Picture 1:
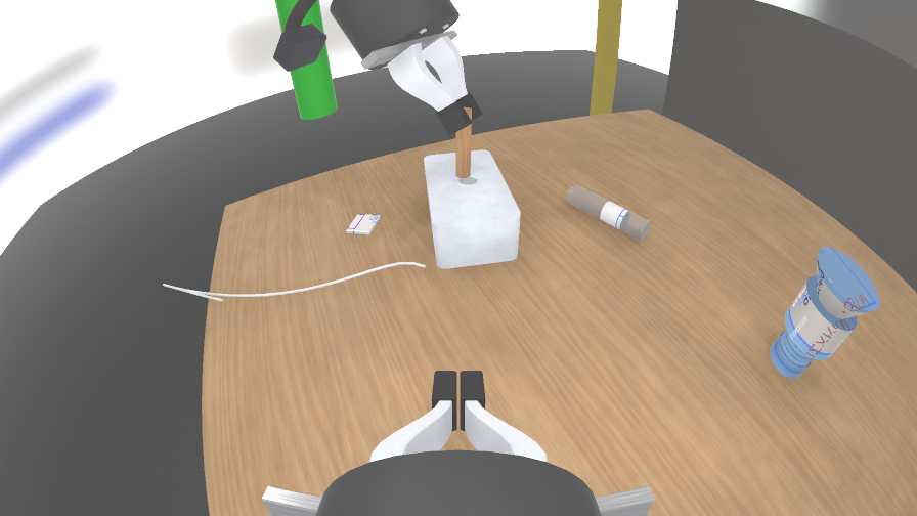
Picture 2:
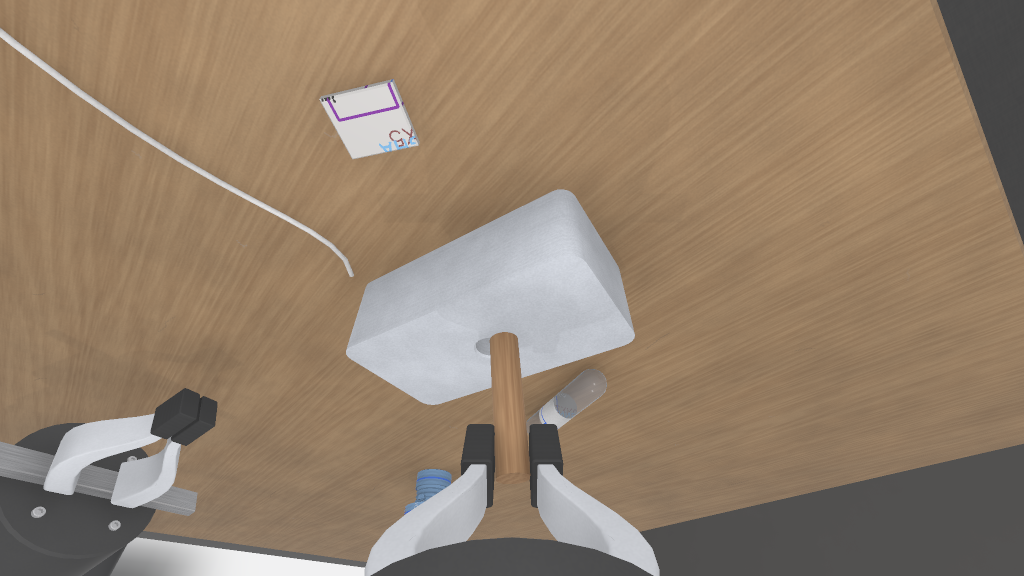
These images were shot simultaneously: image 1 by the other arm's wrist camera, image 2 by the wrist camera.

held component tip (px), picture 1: (463, 175)
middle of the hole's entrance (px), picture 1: (468, 180)
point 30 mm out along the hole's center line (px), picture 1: (467, 144)
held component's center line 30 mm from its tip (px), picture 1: (463, 139)
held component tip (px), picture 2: (503, 340)
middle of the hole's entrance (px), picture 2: (491, 348)
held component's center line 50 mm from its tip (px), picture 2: (512, 466)
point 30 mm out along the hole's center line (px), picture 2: (489, 415)
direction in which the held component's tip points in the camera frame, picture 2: [-0.07, -0.75, 0.65]
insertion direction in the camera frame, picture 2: [0.00, -0.74, 0.67]
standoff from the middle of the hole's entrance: 0.6 mm
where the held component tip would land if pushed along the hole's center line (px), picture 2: (503, 339)
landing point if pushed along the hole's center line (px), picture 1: (463, 175)
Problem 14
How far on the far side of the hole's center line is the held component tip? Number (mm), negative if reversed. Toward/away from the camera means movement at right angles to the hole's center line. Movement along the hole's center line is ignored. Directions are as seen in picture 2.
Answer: -6.8
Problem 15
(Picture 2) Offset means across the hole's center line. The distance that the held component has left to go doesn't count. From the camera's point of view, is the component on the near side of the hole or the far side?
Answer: The near side.
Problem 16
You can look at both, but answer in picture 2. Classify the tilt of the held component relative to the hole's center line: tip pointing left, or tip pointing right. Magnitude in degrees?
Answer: left, 4 degrees
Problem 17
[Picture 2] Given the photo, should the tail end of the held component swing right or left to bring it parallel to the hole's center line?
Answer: left
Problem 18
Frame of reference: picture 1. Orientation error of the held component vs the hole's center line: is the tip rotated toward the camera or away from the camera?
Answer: toward
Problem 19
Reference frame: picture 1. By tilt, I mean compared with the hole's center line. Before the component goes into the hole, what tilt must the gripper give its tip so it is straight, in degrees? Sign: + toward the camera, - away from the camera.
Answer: -3°
